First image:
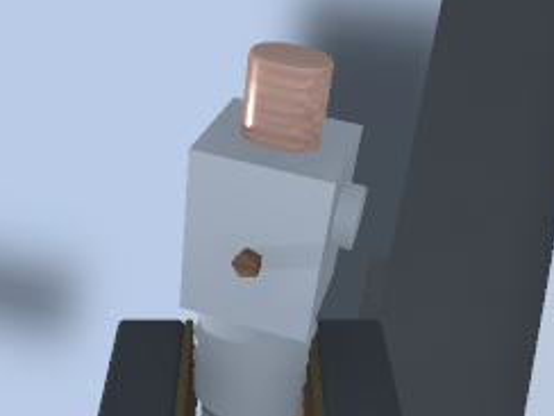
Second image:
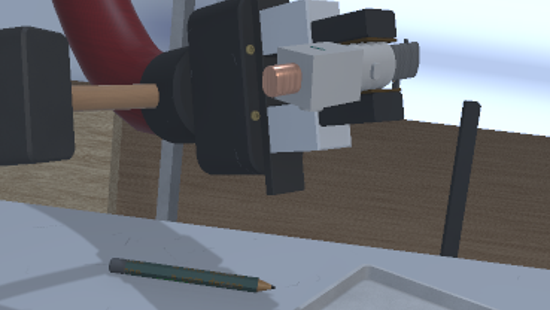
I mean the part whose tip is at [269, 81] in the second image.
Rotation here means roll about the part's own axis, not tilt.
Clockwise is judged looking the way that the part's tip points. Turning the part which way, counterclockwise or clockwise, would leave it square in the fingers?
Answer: clockwise
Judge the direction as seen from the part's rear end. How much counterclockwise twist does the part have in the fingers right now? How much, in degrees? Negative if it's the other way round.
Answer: 17.3
